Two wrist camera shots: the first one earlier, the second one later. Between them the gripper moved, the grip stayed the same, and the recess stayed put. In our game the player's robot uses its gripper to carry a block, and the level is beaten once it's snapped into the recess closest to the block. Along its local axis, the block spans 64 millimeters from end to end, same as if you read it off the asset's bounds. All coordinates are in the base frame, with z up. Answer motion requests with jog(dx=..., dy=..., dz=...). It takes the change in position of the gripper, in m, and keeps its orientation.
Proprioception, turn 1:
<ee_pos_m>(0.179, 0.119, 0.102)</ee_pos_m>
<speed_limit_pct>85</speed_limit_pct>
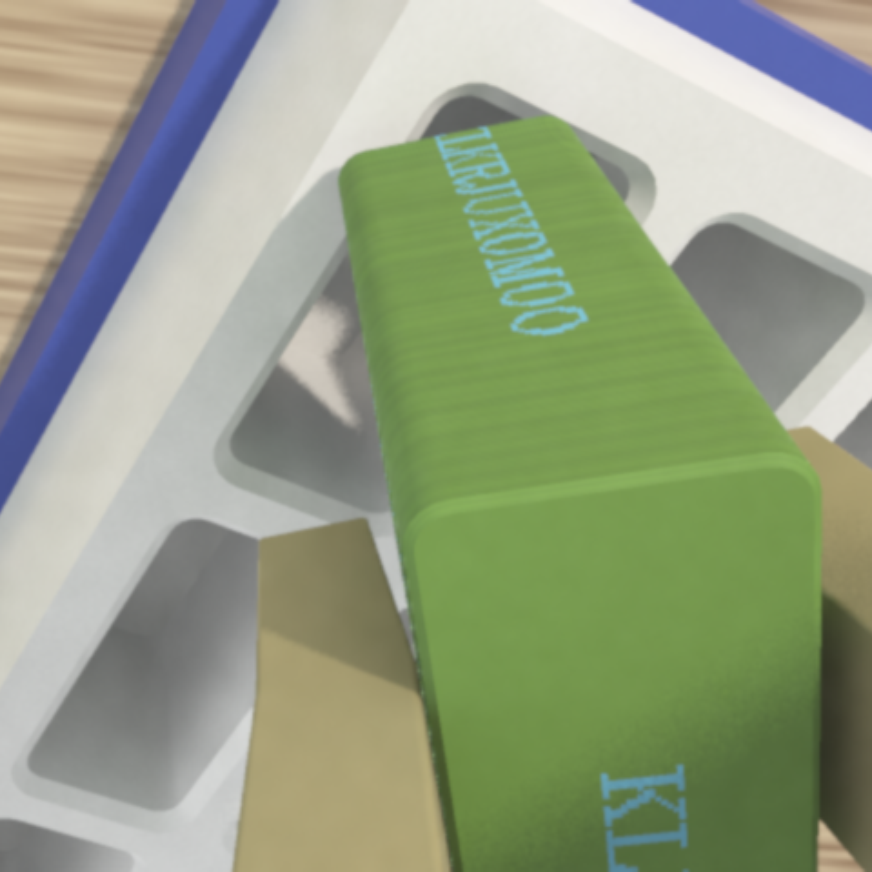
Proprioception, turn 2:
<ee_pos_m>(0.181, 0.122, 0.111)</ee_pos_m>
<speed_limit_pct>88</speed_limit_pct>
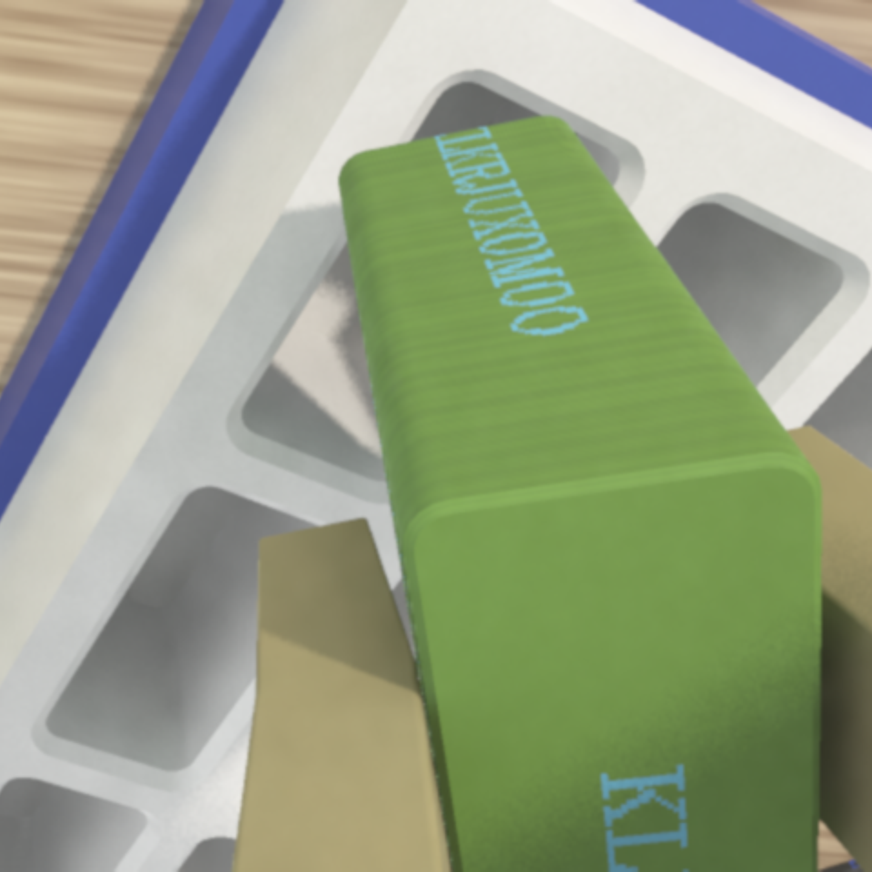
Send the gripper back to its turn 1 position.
jog(dx=-0.002, dy=-0.003, dz=-0.009)
